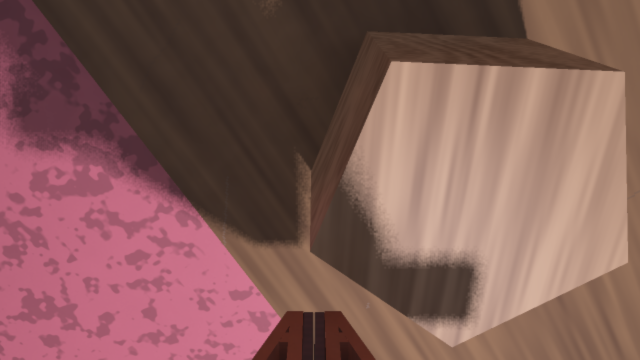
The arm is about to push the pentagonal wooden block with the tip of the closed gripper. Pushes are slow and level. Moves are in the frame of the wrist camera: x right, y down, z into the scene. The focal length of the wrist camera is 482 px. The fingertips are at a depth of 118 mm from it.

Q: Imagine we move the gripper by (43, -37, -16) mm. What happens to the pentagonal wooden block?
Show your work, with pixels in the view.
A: The push goes from (313, 336) to (515, 186).
In the view, it goes mostly right.
The center of mass is at (451, 169). Projected to the push's height, it's at (462, 185).
The push's line passes below the center of mass.
Pushing right, below the center of mass, turns it counterclockwise.
Answer: It slides, and turns counterclockwise by about 40° (seen from above).

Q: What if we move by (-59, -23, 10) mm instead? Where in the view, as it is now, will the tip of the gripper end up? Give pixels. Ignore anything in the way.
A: (92, 238)
